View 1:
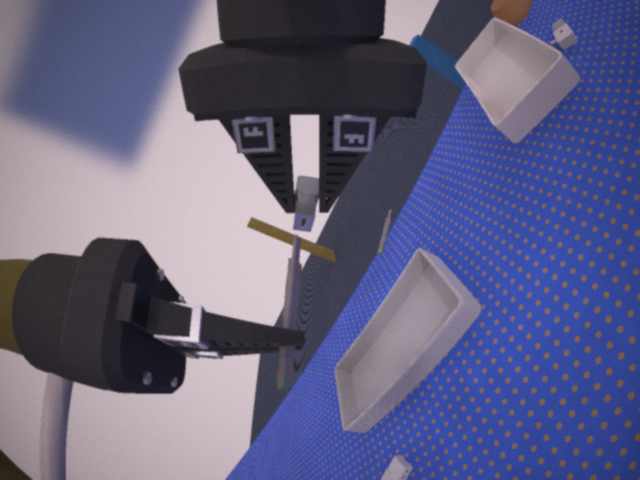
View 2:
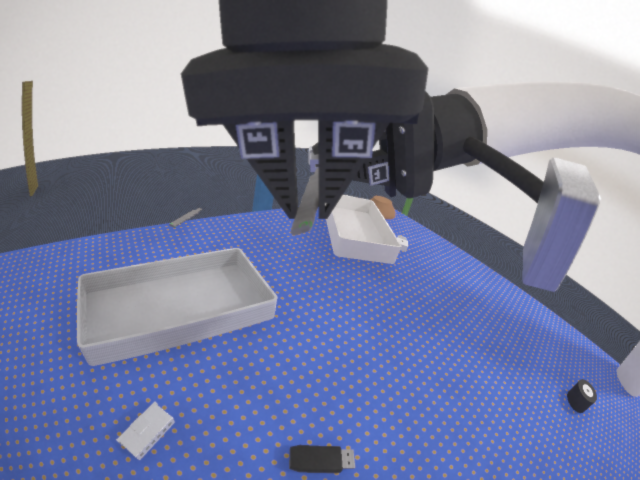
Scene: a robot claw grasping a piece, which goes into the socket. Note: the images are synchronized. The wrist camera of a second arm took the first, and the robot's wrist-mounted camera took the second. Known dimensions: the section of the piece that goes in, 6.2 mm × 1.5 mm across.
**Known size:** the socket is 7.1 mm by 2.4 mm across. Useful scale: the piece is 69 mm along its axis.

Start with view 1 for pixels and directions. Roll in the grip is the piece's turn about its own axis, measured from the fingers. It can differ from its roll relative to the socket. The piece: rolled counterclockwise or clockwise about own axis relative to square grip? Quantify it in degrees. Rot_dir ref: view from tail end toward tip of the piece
counterclockwise, 26°
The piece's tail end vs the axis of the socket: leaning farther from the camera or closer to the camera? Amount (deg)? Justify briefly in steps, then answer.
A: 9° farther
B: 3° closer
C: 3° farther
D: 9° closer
If it were straight, the piece would be seen about 58° from end-on
It's seen about 67° from end-on
Its tail end leans 67 - 58 = 9° farther from the camera, so its tip points closer to the camera
=> A
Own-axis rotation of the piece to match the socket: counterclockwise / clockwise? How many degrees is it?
clockwise, 26°
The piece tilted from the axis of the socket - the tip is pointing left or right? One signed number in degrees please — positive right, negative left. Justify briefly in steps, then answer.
Tip at [297, 237]
50 mm back along its center line: [287, 344]
If it were straight, that would be at [288, 342]
The difference has a component of 0.2 px left
At about 2.42 px/mm, that's 0.2 / 2.42 = 0.1 mm
Its tail end leans asin(0.1 / 50) = 0° that way
=> 0
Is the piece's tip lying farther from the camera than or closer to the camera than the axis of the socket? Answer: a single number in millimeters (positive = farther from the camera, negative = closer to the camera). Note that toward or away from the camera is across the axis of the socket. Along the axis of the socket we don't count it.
-0.2
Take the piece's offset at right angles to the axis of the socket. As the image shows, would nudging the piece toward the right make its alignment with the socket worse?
No
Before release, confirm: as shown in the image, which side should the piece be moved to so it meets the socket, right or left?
Right
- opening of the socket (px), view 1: [303, 223]
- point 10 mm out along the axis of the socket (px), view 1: [301, 240]
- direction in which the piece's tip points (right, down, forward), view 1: [0.06, -0.92, 0.39]
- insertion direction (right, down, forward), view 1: [0.05, -0.85, 0.52]
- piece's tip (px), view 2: [320, 167]
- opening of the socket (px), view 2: [320, 165]
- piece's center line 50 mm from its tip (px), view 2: [307, 208]
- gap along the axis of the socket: 8.4 mm
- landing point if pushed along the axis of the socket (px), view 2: [320, 162]
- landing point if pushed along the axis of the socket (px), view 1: [299, 222]
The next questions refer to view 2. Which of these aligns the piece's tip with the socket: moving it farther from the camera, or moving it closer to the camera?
farther
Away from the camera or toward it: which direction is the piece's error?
Toward the camera.
